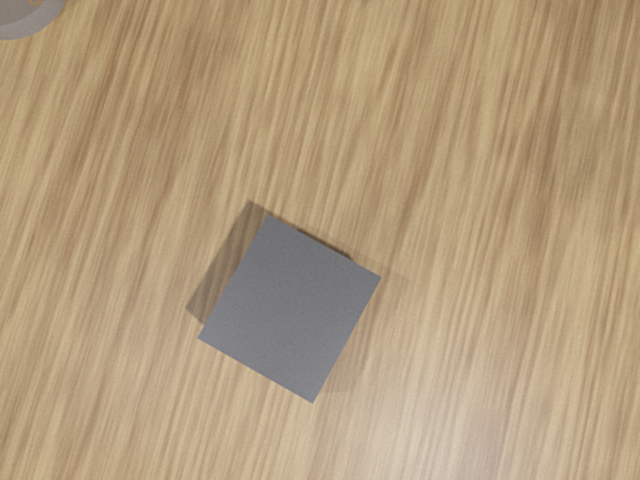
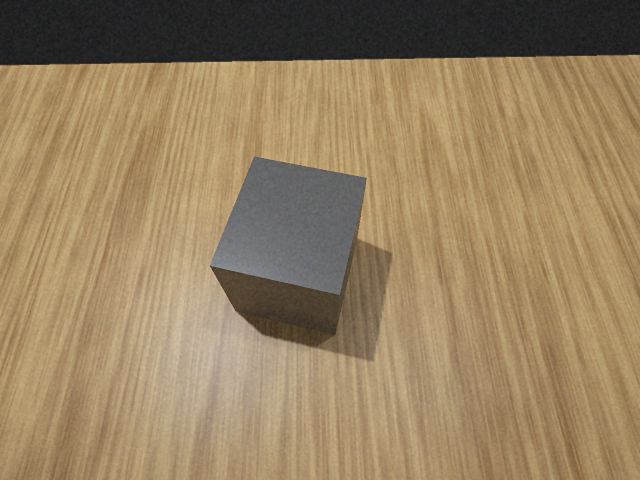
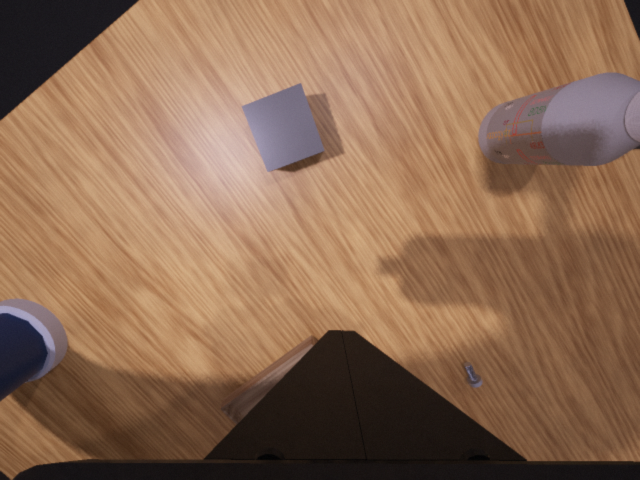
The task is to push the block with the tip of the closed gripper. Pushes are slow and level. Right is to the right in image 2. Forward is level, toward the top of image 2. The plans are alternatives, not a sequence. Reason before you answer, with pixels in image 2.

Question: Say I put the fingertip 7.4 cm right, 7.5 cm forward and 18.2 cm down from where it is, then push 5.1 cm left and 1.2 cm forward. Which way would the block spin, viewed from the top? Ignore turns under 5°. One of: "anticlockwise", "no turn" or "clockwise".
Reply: Center of mass: [296, 249]
Path: [421, 285] to [300, 259]
Looking along the push, its line passes 0.6 cm left of the center of mass.
Pushing on the left turns it clockwise.
Answer: clockwise

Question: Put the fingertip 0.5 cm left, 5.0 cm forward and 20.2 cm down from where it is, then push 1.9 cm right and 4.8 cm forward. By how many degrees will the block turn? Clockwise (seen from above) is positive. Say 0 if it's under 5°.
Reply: Center of mass: [296, 249]
Path: [236, 357] to [284, 257]
Looking along the push, its line passes 0.8 cm left of the center of mass.
Pushing on the left turns it clockwise.
Answer: 21

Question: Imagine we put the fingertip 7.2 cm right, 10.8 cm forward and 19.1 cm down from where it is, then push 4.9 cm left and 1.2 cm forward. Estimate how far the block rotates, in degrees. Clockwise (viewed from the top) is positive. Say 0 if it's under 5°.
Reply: Center of mass: [296, 249]
Path: [404, 227] to [303, 207]
Looking along the push, its line passes 2.6 cm right of the center of mass.
Pushing on the right turns it counterclockwise.
Answer: -55
